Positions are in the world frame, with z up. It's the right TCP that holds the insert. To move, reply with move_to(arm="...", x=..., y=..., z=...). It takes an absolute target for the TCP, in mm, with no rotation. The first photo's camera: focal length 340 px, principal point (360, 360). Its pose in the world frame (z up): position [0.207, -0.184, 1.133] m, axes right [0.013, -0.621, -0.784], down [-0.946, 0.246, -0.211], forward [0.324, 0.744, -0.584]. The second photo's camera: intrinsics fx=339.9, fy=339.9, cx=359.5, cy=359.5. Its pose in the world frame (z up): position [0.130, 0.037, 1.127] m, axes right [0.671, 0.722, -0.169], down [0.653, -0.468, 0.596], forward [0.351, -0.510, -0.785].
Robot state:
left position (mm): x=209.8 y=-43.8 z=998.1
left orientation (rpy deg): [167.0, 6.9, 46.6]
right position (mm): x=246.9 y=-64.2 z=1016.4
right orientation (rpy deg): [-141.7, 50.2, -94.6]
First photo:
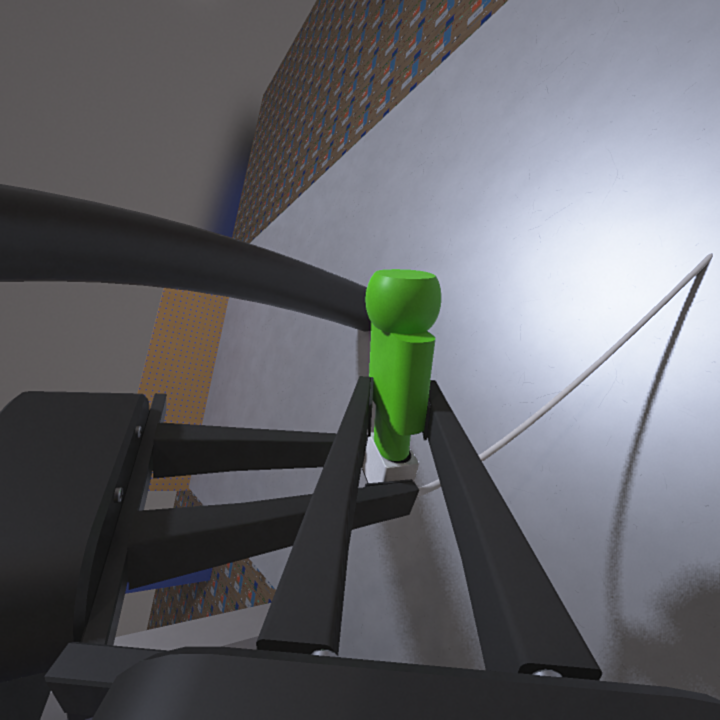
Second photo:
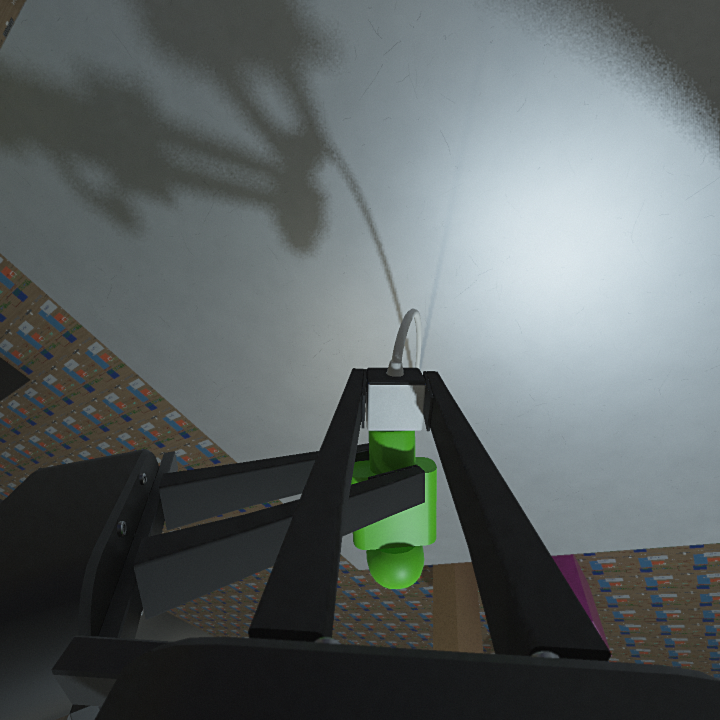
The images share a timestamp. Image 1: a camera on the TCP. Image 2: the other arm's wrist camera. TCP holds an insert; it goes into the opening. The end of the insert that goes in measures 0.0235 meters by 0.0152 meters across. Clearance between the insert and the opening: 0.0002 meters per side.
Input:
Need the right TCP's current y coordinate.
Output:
-64.2
